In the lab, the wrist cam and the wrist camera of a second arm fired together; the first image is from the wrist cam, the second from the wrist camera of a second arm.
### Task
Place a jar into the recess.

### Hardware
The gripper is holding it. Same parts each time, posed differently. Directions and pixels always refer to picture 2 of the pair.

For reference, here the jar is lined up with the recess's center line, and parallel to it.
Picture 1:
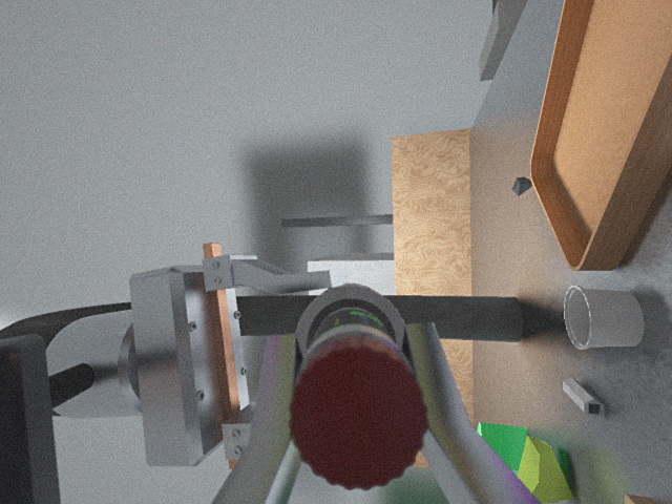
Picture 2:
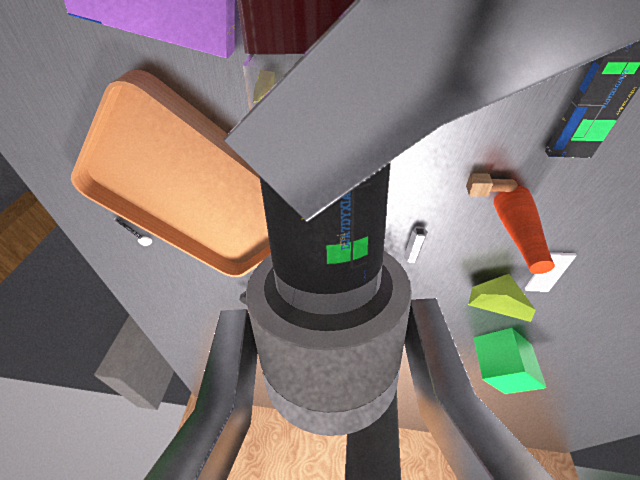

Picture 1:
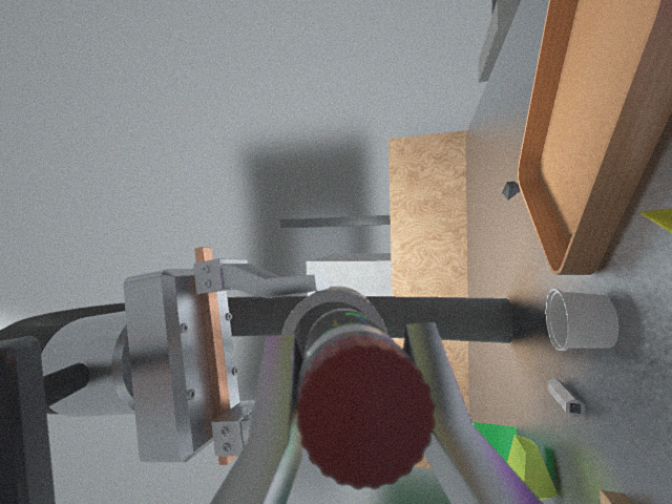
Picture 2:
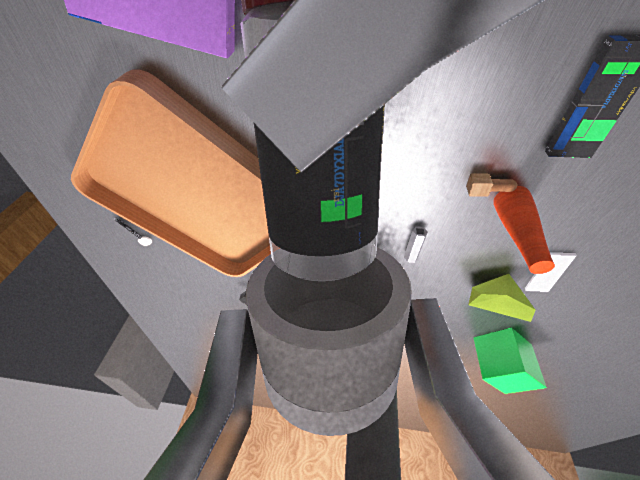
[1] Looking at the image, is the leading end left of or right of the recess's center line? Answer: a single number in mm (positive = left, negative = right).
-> 1.0
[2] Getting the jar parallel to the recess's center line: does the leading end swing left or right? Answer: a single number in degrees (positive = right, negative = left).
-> 0
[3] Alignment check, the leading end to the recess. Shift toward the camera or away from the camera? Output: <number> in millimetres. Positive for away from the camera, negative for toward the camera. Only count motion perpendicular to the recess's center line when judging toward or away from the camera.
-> -4.4
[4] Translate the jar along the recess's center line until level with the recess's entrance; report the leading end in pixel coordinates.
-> [324, 271]
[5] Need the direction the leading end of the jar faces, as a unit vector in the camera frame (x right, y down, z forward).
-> [0.04, 0.88, 0.47]

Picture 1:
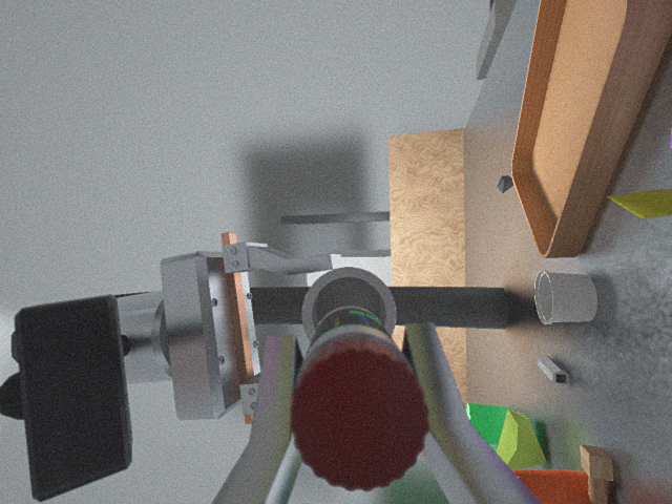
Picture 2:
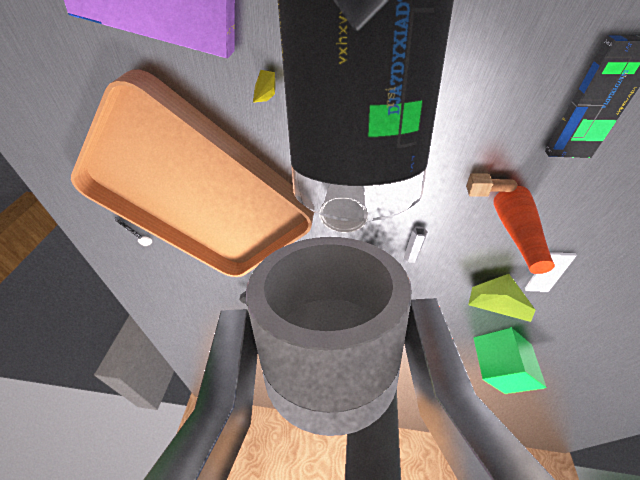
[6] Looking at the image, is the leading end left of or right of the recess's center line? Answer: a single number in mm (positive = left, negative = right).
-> -8.3
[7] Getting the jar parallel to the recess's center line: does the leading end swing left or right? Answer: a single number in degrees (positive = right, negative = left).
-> 0
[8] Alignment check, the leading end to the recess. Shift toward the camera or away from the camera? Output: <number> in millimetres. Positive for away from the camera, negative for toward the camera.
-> 0.7
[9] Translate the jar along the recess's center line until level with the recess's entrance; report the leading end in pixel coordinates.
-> [354, 282]
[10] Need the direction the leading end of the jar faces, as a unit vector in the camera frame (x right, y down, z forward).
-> [0.03, 0.84, 0.54]
